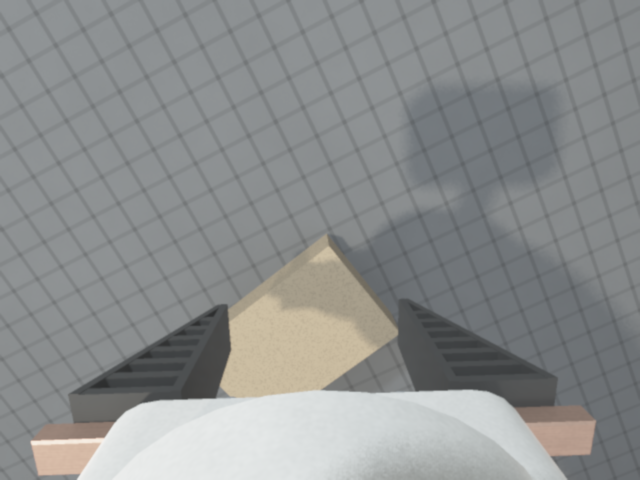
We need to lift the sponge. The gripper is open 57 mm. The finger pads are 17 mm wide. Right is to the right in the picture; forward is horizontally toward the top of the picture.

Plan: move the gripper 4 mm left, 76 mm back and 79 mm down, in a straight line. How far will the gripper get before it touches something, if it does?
About 92 mm

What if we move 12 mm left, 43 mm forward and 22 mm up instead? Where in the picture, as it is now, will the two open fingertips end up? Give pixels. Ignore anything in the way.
[160, 212] and [378, 206]

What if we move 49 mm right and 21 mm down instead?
[366, 301] and [511, 297]
